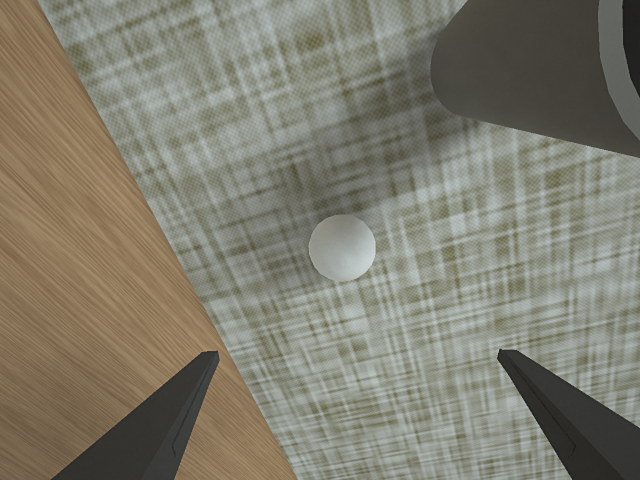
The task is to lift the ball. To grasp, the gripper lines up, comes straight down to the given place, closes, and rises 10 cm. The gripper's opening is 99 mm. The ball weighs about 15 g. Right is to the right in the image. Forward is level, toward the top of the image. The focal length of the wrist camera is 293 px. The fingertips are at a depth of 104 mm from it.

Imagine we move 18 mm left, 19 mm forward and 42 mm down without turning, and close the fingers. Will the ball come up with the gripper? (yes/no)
no

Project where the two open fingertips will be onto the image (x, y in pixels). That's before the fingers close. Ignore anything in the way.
[206, 255] and [418, 252]

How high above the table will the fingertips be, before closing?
43 mm

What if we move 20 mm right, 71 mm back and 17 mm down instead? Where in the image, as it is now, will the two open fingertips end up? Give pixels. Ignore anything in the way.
[288, 440] and [486, 440]

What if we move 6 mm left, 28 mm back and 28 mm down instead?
[233, 356] and [439, 355]

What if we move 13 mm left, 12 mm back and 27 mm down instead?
[213, 331] and [430, 329]

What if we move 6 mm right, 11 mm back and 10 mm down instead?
[244, 359] and [492, 357]
